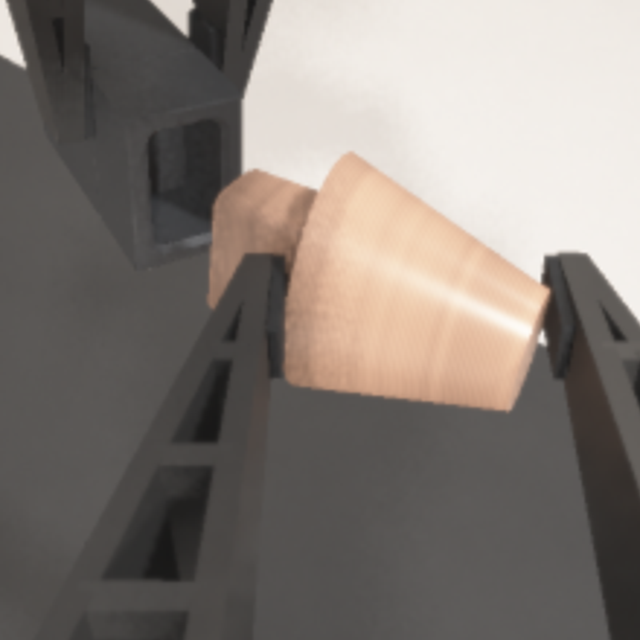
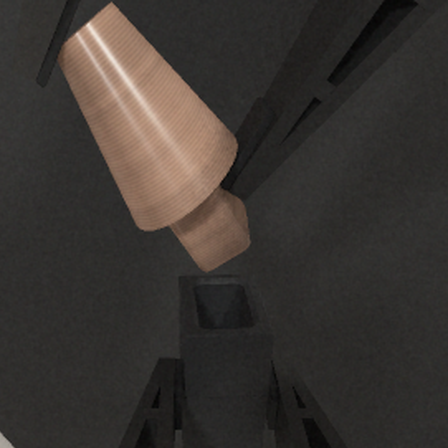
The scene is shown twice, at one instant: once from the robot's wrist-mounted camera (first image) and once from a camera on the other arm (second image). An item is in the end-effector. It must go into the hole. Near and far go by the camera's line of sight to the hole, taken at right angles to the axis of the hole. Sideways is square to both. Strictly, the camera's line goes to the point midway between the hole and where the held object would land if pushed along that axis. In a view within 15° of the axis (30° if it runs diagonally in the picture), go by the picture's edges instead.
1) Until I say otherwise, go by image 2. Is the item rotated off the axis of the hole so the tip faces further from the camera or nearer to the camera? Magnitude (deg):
3.4° further
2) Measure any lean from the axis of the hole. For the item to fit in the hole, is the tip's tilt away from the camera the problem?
Yes
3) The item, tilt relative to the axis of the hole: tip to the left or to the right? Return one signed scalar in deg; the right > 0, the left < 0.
+33.8
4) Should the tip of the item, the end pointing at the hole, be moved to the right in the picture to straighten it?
No
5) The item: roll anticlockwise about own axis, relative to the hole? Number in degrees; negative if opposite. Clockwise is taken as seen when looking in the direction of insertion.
-5.2
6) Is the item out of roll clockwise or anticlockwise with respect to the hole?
clockwise
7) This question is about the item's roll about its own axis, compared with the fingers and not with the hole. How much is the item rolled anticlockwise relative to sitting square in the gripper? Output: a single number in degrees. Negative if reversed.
-17.8
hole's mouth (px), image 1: [189, 187]
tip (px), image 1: [230, 239]
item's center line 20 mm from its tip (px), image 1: [362, 289]
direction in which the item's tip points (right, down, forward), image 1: [-0.89, -0.35, 0.28]
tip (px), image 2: [225, 239]
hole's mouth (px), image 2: [222, 301]
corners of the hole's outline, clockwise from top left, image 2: [193, 280], [242, 279], [256, 325], [199, 327]
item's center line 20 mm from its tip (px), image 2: [166, 152]
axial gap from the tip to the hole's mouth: 13.9 mm
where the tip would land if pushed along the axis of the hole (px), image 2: [223, 302]
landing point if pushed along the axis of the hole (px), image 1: [188, 186]
